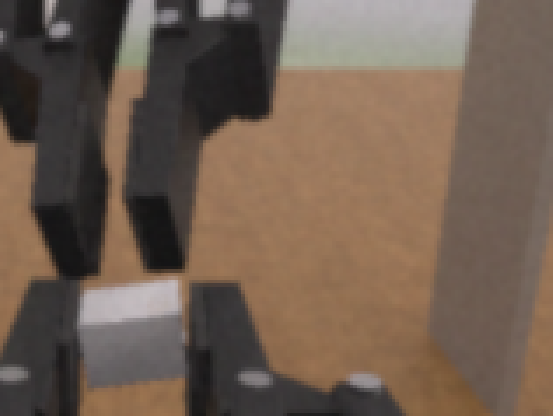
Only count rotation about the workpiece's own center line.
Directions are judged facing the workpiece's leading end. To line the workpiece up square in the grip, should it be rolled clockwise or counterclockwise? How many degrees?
9° counterclockwise

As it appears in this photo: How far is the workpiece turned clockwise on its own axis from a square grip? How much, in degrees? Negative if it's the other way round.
-9

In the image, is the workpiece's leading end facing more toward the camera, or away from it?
Away
